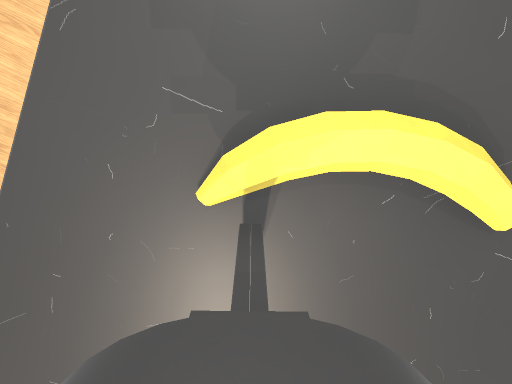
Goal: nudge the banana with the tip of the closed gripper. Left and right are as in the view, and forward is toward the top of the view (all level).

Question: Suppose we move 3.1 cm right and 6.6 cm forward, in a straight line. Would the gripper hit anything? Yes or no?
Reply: Yes
